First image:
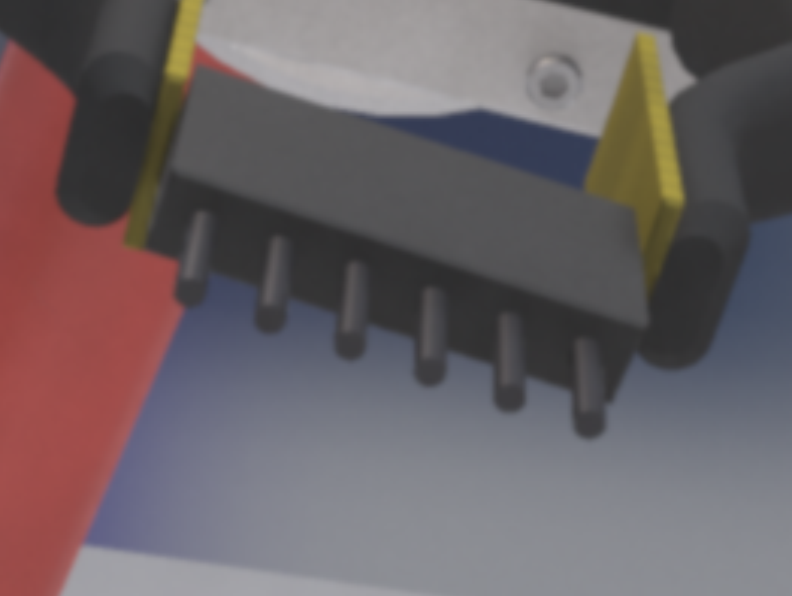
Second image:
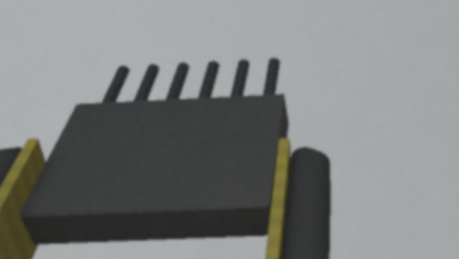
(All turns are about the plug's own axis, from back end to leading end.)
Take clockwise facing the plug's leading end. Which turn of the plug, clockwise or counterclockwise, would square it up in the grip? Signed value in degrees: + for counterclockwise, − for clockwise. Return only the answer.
4

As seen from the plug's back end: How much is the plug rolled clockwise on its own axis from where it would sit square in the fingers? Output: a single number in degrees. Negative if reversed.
-4

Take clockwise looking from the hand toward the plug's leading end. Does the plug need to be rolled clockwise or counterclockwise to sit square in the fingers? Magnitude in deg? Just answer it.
4 degrees clockwise

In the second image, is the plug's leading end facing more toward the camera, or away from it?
Away

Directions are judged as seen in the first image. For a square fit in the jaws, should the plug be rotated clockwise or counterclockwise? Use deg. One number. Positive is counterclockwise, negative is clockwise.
4
